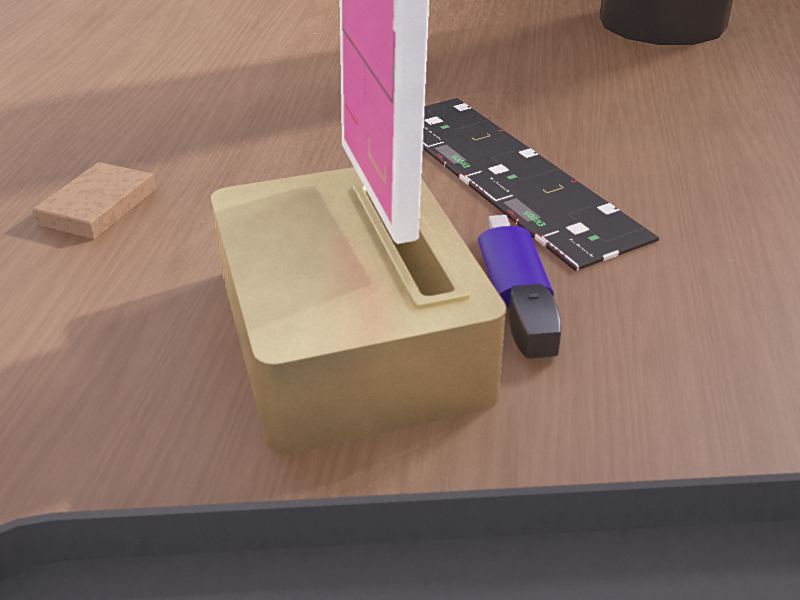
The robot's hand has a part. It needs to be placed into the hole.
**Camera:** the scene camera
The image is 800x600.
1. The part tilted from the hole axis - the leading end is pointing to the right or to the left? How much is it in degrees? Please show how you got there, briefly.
Leading end at [377, 190]
50 mm back along its center line: [378, 43]
If it were straight, that would be at [372, 42]
The difference has a component of 5.9 px to the right
At about 3.41 px/mm, that's 5.9 / 3.41 = 1.7 mm
Its back end leans asin(1.7 / 50) = 2° that way, so its leading end points to the left
Answer: Left, 2°
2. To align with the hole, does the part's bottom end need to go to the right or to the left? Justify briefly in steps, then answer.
Leading end at [377, 190], hole at [406, 233]
Gap along the axis ≈ 8.8 mm
Pushed straight in, it lands at [378, 213]
Its miss has a component of 27.9 px to the left
Scale that way ≈ 3.06 px/mm
Offset = 27.9 / 3.06 = 9.1 mm
Answer: Right
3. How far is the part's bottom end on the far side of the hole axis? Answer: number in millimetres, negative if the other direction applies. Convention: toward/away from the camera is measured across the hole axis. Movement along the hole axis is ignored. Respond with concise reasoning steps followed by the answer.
Leading end at [377, 190], hole at [406, 233]
Gap along the axis ≈ 8.8 mm
Pushed straight in, it lands at [378, 213]
Its miss has a component of 20.8 px further from the camera
Scale that way ≈ 1.64 px/mm
Offset = 20.8 / 1.64 = 12.7 mm
Answer: 12.7
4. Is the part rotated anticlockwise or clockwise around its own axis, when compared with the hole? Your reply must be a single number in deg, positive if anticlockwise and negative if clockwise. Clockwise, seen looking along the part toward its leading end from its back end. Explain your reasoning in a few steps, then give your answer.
Across its leading end, its midline runs from [369, 191] to [385, 189]
Matched to the hole, that would run from [369, 191] to [385, 189]
So it's rolled about 0°
Answer: 0
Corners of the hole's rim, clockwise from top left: [363, 186], [392, 182], [457, 289], [423, 295]
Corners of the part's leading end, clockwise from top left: [345, 147], [360, 145], [414, 240], [397, 243]
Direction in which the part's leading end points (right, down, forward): [-0.02, 0.78, 0.62]
